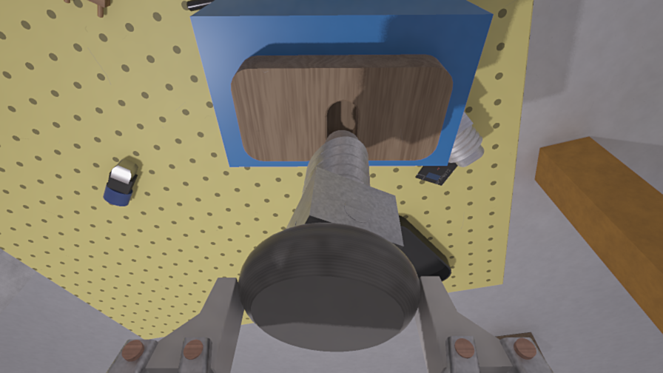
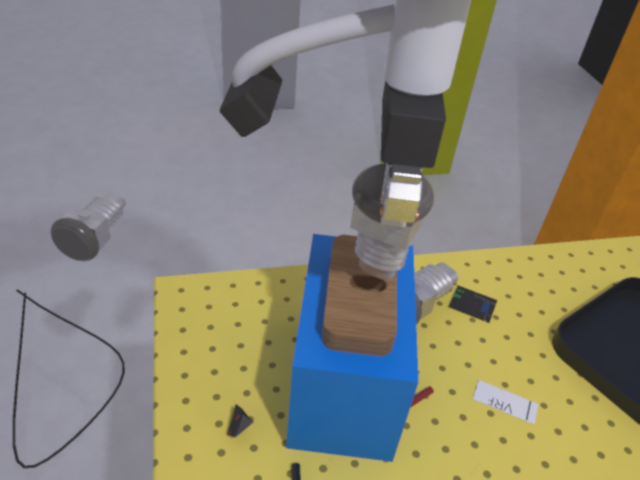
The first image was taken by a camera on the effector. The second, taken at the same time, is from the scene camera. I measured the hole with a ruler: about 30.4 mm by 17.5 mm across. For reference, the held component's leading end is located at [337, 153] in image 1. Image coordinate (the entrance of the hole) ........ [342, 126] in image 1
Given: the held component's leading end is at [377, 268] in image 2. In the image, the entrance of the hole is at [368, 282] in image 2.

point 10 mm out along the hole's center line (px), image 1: [343, 136]
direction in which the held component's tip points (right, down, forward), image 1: [0.06, -0.64, 0.77]
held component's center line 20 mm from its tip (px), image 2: [380, 251]
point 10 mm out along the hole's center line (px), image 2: [369, 273]
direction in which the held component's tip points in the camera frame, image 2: [-0.07, 0.70, 0.71]
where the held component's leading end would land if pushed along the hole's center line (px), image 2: [373, 286]
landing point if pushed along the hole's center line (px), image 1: [336, 133]

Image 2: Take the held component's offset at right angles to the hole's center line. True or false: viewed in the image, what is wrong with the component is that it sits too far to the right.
True

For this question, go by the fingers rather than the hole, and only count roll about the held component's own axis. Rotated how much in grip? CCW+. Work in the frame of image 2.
-22.8°

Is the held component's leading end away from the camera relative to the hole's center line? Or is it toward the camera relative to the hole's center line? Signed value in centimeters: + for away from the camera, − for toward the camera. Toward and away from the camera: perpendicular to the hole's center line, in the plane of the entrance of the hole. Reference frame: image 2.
-0.3

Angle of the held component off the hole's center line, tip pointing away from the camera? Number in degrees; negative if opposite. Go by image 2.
3.7

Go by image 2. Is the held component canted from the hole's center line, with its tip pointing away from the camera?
yes

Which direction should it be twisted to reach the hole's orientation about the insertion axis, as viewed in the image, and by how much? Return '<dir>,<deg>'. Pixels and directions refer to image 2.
counterclockwise,22.8

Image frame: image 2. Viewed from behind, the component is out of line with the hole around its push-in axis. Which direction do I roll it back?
Counterclockwise

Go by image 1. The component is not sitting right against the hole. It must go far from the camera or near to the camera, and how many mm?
Near to the camera, by 4 mm.

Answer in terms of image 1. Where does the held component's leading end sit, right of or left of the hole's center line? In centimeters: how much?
0.4 cm left

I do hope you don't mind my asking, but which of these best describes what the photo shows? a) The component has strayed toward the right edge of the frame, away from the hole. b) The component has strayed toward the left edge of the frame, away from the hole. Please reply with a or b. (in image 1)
b
